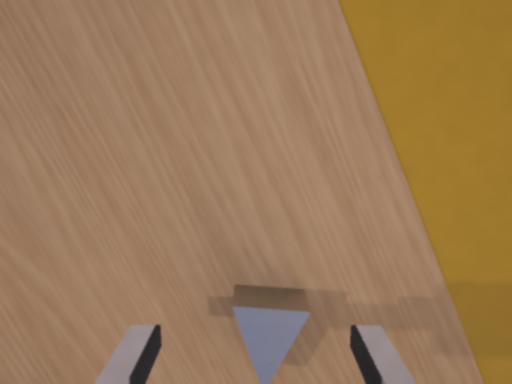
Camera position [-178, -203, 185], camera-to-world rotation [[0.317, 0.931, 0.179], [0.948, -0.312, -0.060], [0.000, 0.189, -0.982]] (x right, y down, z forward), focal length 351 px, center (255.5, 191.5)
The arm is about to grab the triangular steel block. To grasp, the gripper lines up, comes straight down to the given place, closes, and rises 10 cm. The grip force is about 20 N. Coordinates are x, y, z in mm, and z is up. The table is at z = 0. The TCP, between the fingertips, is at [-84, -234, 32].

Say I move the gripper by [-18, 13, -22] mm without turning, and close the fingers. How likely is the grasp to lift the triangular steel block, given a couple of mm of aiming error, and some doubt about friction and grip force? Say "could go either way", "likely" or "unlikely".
unlikely

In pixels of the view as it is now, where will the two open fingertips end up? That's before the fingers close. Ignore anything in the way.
[183, 274] and [354, 274]

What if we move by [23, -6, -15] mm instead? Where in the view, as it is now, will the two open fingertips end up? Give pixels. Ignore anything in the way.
[173, 358] and [342, 358]

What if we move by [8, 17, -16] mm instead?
[206, 321] and [378, 321]

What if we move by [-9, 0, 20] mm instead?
[140, 344] and [356, 344]

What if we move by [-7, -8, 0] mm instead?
[141, 327] and [330, 328]

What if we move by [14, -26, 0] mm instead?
[123, 375] and [307, 375]

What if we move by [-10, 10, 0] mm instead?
[172, 311] and [363, 311]
